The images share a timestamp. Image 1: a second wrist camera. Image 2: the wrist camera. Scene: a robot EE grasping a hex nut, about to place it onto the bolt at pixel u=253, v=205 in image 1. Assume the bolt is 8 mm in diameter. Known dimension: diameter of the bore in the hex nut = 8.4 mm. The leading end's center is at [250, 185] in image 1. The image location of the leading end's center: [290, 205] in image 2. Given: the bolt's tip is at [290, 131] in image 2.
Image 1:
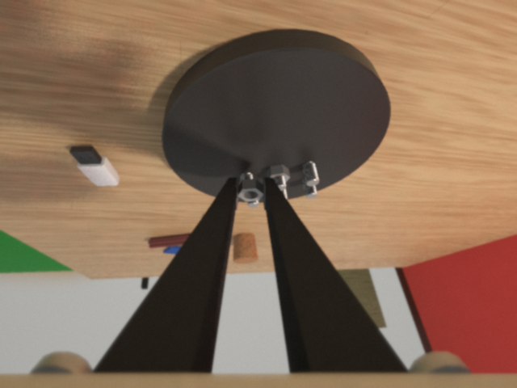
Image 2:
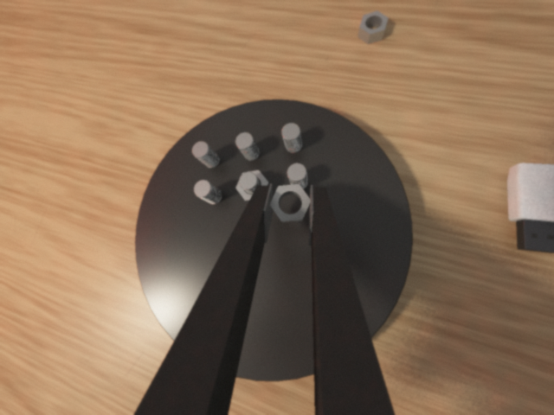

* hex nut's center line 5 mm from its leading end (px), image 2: [290, 203]
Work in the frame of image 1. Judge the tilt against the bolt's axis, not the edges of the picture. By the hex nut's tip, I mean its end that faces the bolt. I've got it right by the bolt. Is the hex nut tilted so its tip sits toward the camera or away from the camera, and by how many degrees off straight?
Tip away from the camera, 5°
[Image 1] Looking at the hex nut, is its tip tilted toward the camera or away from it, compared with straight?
away
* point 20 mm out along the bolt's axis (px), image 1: [255, 232]
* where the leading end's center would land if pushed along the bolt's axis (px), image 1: [250, 181]
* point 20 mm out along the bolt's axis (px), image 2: [284, 102]
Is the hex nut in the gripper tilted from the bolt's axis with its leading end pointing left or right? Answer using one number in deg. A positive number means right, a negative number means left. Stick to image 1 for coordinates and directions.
4
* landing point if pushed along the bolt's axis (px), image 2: [291, 206]
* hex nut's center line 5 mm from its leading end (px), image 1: [250, 192]
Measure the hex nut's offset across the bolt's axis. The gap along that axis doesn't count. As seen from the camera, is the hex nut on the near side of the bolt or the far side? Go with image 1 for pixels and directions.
near
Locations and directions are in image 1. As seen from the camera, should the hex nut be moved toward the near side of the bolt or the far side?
far
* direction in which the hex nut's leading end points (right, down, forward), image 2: [0.12, 0.13, 0.99]
